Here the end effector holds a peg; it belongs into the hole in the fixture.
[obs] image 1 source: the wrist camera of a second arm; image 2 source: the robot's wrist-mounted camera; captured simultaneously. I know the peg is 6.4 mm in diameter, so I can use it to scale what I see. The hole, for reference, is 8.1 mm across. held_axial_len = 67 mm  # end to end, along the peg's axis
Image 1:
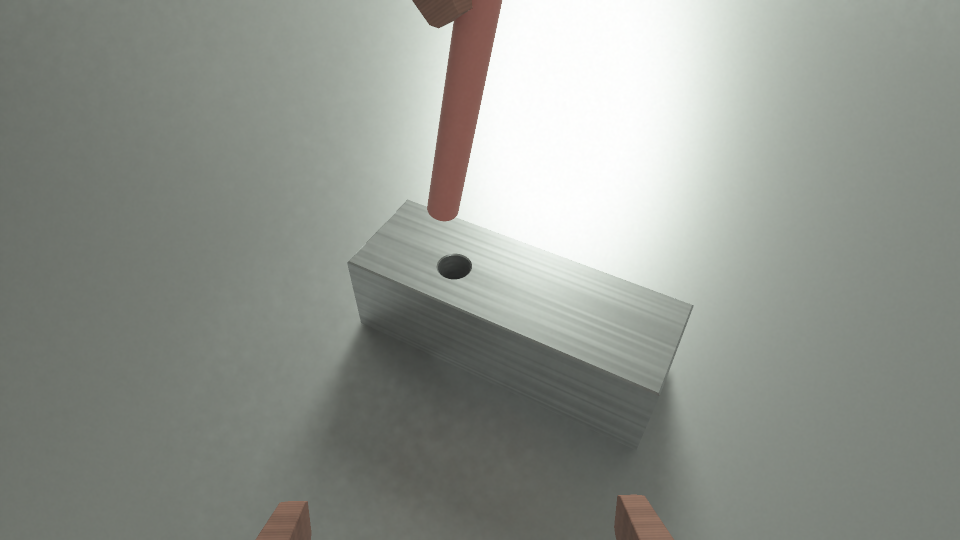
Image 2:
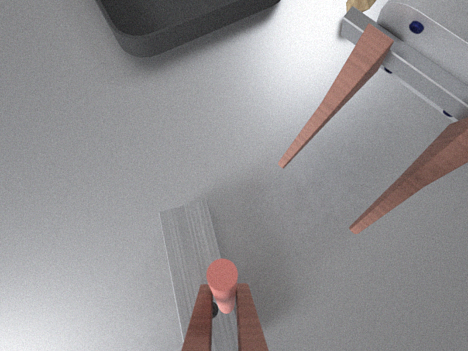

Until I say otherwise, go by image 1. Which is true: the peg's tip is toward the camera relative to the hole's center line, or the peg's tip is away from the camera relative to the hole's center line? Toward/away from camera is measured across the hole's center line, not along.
toward
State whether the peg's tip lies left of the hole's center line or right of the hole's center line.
left
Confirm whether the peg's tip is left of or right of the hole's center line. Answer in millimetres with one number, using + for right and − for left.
-1.9
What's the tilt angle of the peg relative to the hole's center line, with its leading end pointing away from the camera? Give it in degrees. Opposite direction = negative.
8
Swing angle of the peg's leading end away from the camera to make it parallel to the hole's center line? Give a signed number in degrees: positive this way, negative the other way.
-8
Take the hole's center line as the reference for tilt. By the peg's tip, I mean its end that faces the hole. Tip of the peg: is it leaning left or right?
Left.
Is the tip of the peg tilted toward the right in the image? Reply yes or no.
no
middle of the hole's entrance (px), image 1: (454, 266)
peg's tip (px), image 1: (442, 209)
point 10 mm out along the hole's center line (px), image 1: (453, 236)
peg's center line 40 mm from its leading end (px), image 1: (474, 29)
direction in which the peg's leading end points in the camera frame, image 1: [-0.17, 0.58, 0.80]
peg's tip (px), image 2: (226, 304)
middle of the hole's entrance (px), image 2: (210, 309)
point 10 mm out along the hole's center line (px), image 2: (209, 313)
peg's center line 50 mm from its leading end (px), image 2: (223, 287)
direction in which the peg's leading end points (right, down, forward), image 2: [0.00, 0.49, 0.87]
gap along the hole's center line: 26.7 mm
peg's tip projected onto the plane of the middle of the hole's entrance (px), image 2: (226, 297)
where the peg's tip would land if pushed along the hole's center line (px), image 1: (447, 295)
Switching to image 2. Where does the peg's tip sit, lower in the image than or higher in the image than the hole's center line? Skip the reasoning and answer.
higher
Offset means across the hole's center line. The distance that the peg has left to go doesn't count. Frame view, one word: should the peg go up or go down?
down
